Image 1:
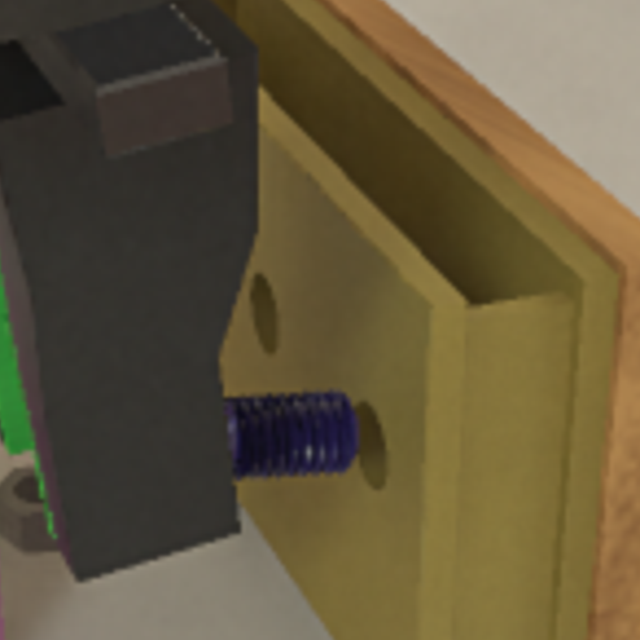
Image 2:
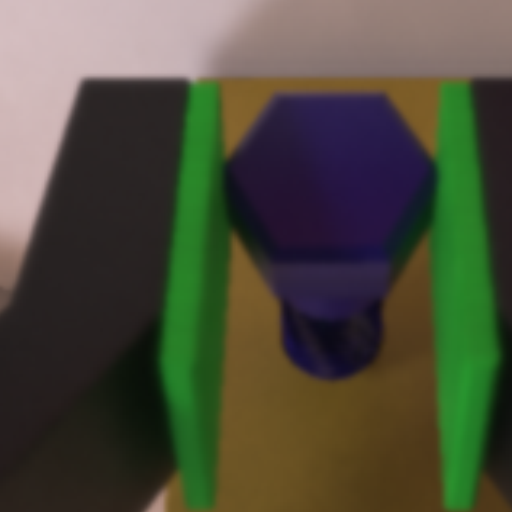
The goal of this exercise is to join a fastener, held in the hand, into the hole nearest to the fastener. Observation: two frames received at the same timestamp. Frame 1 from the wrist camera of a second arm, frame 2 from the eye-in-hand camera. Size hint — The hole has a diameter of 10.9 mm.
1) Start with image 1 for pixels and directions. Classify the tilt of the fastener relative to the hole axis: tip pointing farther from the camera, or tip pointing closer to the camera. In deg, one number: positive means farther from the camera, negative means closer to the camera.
4
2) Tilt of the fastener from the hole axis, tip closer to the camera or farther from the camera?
farther
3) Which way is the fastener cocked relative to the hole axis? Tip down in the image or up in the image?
down
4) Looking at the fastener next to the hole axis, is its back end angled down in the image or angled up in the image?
up
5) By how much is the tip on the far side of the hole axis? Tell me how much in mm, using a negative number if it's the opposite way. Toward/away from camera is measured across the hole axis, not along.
-1
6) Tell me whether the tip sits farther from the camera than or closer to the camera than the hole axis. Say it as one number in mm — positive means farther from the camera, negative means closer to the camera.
-1
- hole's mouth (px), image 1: (370, 445)
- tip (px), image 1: (342, 431)
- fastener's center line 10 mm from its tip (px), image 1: (263, 436)
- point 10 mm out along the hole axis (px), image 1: (291, 461)
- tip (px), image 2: (332, 337)
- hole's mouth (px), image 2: (332, 333)
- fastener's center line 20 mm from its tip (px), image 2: (331, 246)
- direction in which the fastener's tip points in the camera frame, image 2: [0.01, 0.54, 0.84]
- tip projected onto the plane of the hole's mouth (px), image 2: (332, 355)
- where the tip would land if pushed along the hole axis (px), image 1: (370, 426)
